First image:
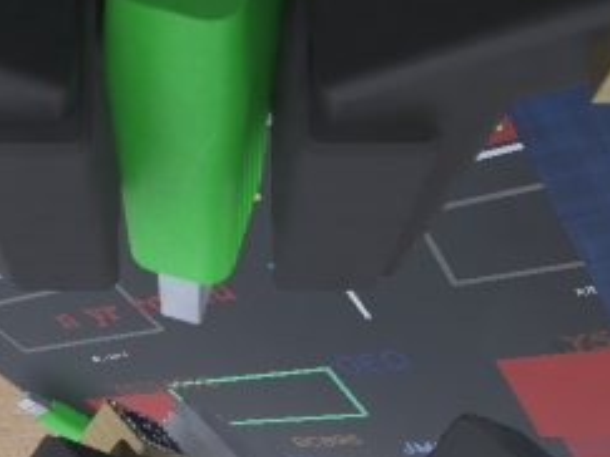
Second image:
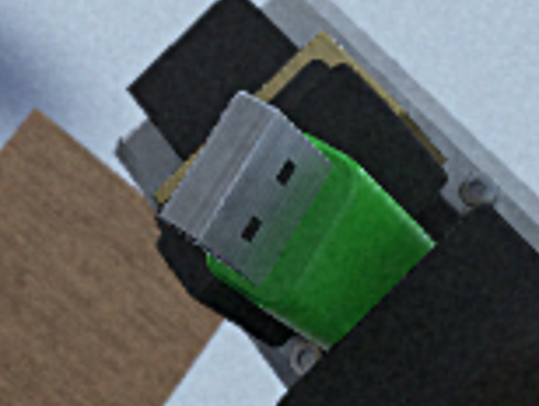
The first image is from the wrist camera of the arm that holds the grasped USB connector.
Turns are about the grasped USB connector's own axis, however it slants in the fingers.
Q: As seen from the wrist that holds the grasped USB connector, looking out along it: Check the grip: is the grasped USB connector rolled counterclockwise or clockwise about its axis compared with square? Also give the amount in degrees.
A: Clockwise, 17°
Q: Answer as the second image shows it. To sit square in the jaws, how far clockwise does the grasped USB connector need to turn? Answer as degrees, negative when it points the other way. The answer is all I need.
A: 17
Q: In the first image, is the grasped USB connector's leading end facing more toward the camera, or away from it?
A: Away
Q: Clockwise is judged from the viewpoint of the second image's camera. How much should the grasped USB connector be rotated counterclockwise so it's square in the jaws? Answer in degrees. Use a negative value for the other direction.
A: -17
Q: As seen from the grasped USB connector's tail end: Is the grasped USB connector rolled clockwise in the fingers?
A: Yes
